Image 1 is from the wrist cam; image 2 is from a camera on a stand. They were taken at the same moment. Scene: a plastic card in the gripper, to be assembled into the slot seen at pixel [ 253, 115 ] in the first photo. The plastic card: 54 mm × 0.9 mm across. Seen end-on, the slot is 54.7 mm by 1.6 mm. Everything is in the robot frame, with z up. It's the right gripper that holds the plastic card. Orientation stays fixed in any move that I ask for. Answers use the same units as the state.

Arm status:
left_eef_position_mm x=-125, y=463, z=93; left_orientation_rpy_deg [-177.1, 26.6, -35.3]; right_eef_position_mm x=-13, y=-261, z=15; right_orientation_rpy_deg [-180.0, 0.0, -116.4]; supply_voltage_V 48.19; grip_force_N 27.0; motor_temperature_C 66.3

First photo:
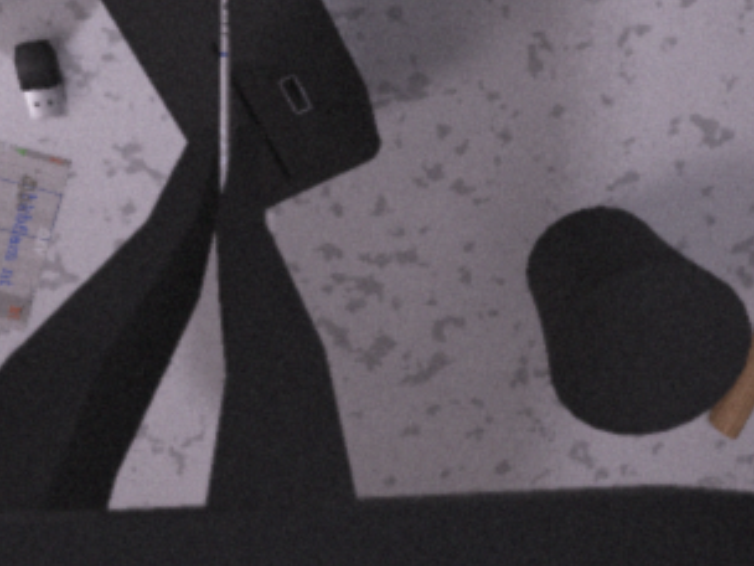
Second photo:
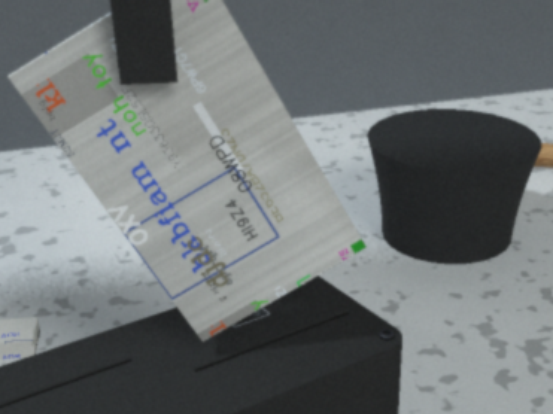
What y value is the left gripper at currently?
463

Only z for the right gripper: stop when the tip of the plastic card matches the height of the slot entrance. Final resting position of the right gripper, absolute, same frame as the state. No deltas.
x=-13, y=-261, z=-3
